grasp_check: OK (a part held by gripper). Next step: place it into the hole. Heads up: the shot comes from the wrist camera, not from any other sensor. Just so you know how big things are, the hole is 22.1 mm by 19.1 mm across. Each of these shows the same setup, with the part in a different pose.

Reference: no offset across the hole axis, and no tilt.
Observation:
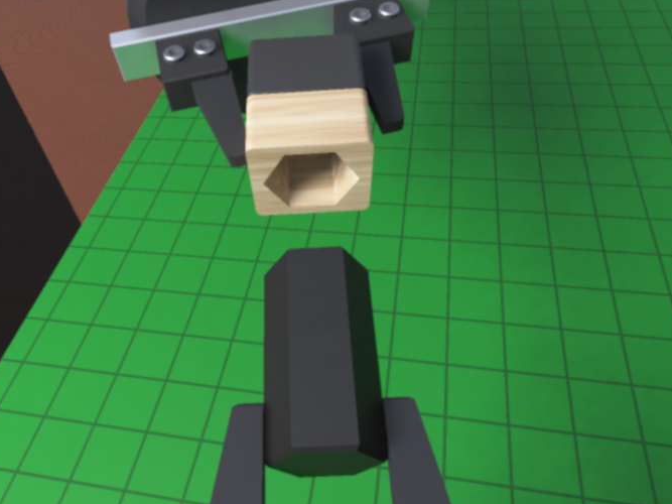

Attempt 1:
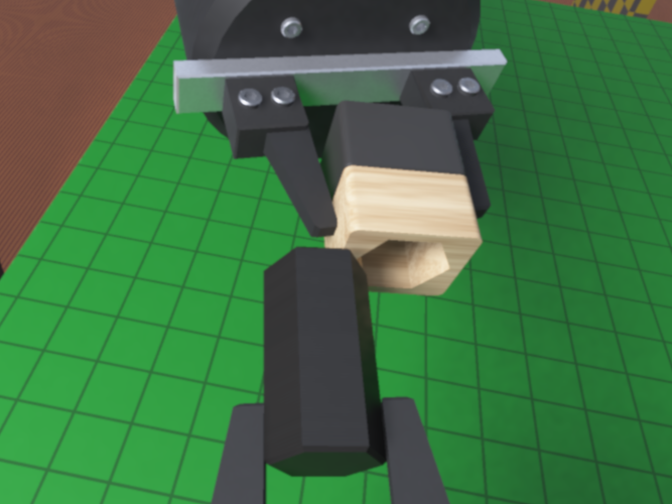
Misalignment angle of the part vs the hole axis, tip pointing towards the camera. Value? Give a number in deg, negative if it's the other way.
0
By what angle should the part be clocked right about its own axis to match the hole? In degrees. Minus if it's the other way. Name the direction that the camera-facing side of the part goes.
2

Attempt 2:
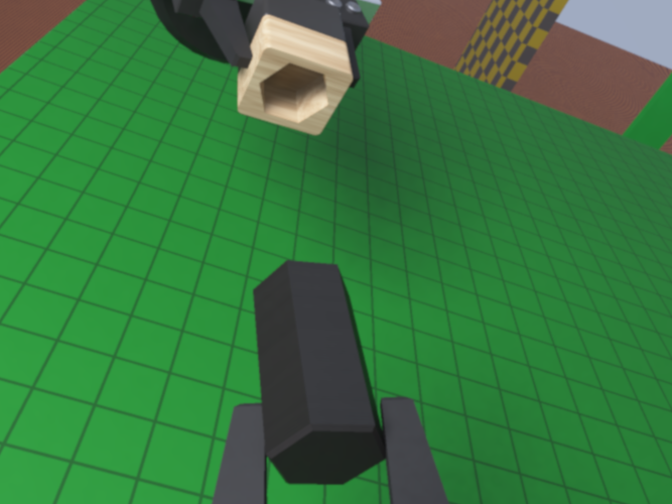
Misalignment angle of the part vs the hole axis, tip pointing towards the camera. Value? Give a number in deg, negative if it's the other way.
-9
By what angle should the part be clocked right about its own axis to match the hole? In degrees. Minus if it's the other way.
10

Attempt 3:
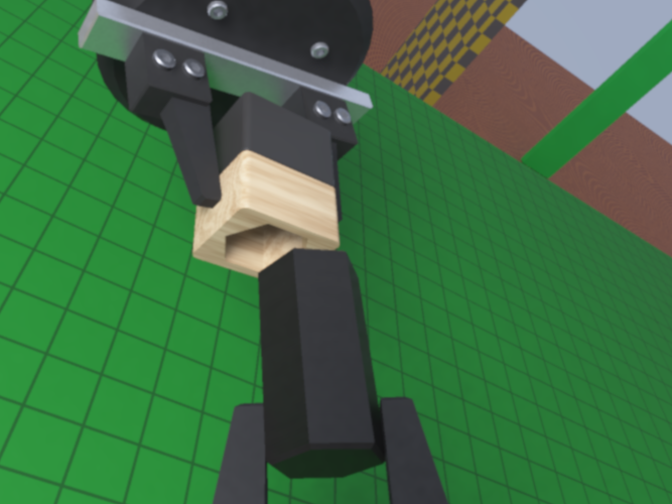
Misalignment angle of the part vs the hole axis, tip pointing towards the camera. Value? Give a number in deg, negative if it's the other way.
-2
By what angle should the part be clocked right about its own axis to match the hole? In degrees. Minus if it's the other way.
23

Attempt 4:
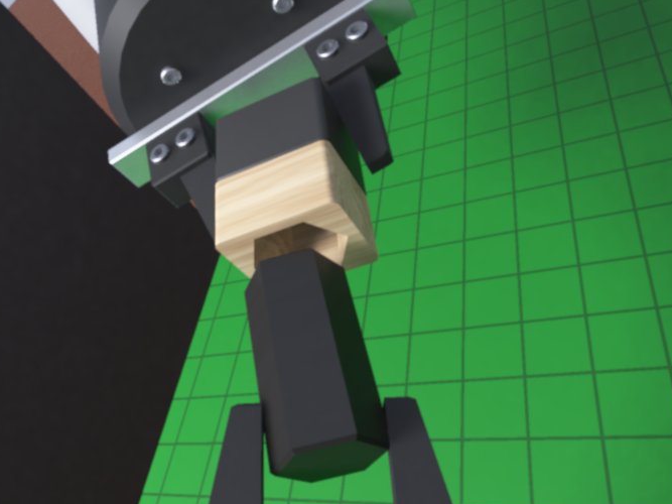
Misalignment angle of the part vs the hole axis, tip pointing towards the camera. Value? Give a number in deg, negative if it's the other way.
-3
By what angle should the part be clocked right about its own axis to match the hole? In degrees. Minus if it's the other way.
-17

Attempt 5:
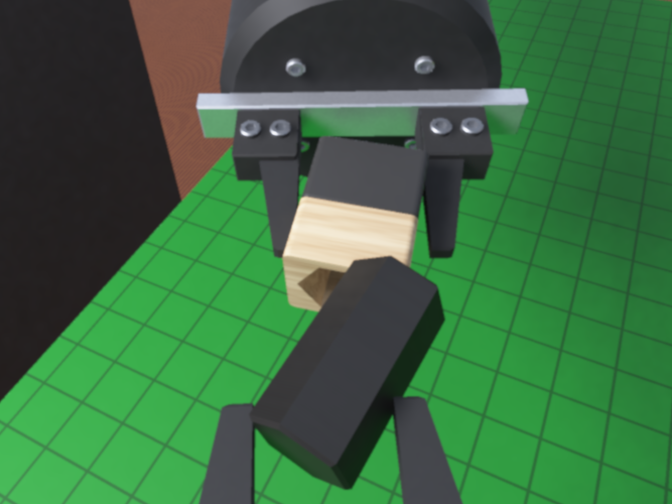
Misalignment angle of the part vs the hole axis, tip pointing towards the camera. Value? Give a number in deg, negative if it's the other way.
1
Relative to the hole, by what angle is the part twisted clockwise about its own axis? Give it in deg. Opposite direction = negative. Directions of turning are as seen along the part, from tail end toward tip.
13

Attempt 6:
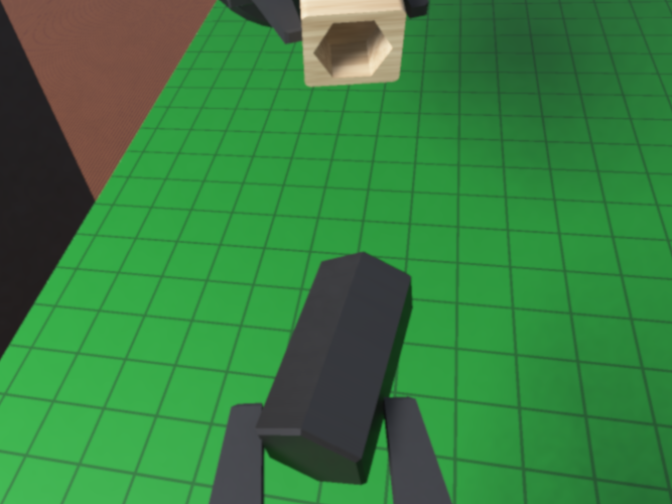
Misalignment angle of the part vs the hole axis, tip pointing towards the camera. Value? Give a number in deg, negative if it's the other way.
-8
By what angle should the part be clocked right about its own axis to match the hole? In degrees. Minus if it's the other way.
-22

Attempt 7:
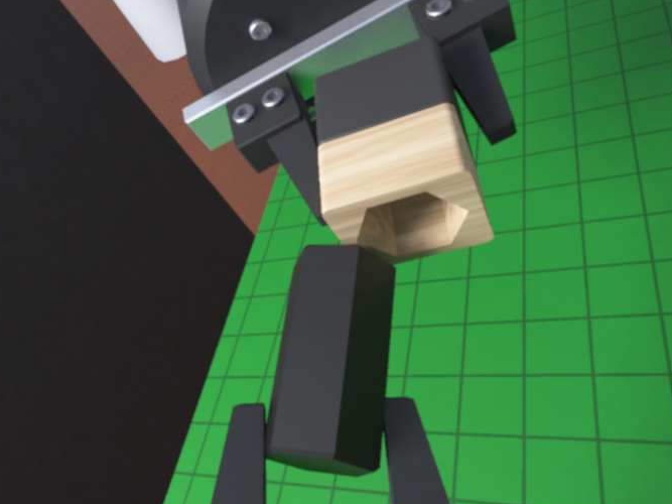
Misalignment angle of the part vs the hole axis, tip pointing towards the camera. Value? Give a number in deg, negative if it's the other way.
4
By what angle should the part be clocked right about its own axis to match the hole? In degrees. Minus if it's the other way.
-7
